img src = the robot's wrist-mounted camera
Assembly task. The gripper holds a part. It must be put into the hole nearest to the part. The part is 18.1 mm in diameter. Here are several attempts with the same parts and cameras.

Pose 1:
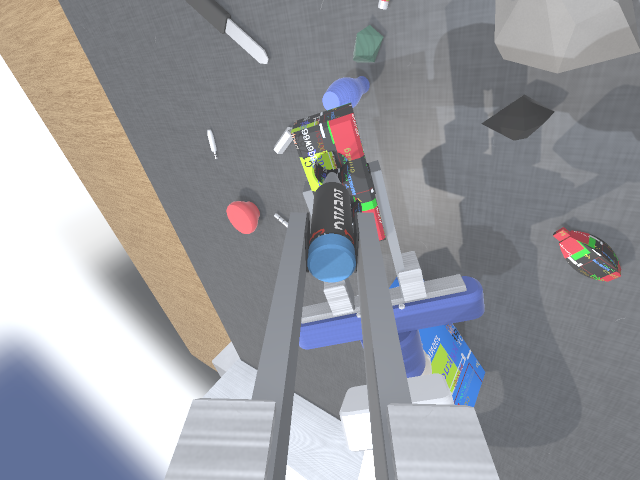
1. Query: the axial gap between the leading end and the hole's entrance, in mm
0

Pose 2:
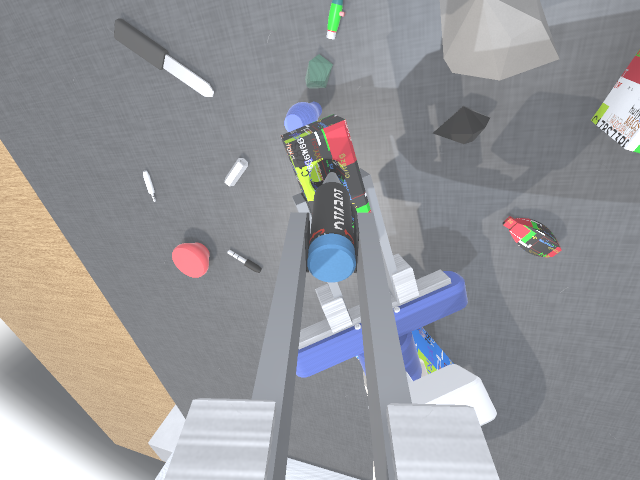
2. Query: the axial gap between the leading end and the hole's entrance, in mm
0

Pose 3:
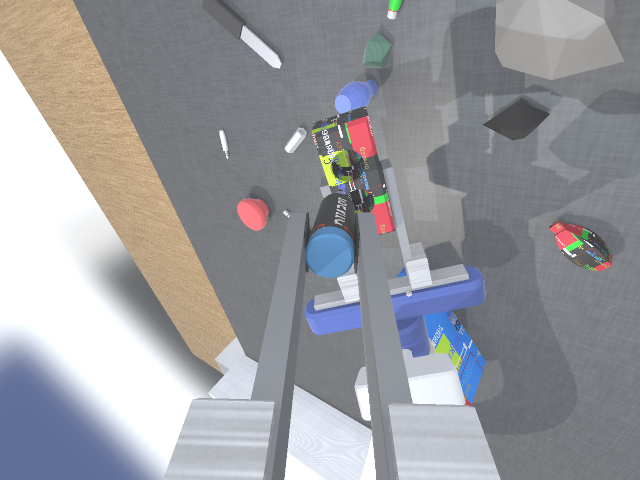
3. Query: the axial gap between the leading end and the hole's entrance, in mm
23

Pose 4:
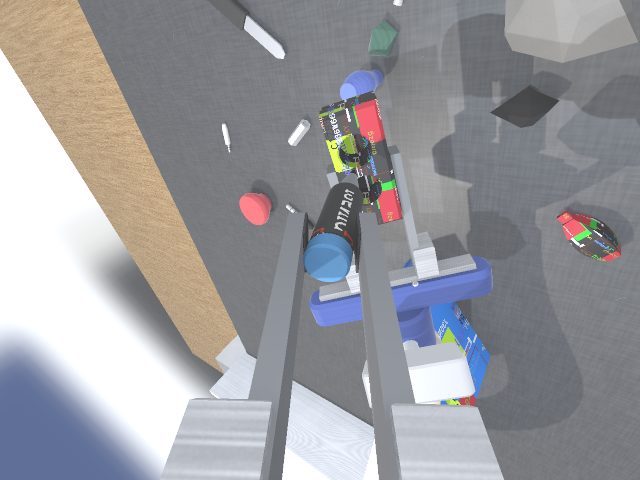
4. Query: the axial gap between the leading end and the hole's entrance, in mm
25
